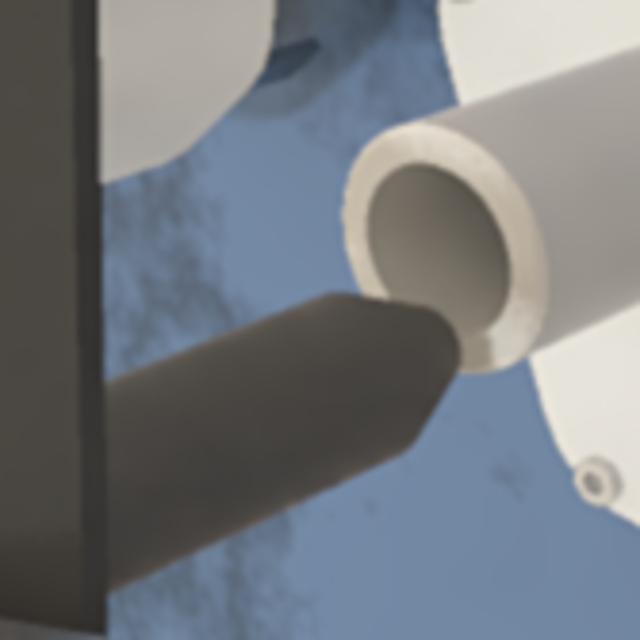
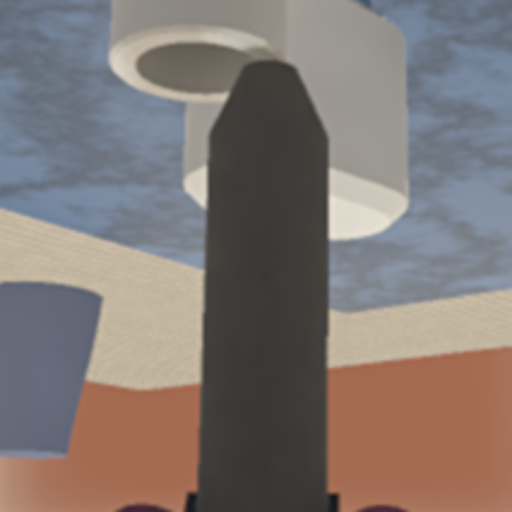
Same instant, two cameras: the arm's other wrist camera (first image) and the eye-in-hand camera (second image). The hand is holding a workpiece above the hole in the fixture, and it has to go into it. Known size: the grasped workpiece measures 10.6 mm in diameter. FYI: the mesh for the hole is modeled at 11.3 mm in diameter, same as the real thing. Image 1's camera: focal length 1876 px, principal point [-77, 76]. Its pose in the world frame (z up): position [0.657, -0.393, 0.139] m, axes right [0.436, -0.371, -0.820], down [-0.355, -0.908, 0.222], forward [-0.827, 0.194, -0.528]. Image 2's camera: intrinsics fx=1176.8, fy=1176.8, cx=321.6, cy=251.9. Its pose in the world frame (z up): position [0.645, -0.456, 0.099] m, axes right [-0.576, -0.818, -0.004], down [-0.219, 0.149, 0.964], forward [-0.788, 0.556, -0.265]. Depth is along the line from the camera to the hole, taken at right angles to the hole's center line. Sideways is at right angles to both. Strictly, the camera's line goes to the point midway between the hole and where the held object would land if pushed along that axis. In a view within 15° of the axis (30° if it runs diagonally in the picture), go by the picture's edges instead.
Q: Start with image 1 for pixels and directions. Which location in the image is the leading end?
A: [429, 344]

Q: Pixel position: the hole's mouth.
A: [435, 251]

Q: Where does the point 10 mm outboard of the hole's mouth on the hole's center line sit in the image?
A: [319, 297]

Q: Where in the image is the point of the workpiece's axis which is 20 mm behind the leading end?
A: [188, 449]

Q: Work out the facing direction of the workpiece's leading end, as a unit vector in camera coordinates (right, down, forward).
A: [0.82, -0.22, 0.53]

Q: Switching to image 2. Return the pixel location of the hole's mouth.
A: [199, 69]

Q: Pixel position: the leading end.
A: [269, 71]

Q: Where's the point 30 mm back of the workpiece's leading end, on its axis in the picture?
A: [264, 409]

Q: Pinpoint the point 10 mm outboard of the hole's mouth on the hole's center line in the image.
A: [195, 176]

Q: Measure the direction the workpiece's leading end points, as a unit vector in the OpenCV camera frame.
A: [0.00, -0.96, 0.26]

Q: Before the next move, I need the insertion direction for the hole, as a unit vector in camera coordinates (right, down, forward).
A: [0.00, -0.96, 0.26]

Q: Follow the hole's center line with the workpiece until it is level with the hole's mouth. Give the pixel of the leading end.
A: [269, 70]

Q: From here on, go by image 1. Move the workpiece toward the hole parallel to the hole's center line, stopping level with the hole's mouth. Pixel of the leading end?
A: [431, 343]

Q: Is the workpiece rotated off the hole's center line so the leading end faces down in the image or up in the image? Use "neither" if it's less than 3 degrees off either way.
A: neither

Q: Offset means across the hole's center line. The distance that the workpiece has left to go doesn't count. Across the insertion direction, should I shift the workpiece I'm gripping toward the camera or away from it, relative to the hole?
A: I should shift it toward the camera.

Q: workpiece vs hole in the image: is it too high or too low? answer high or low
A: low
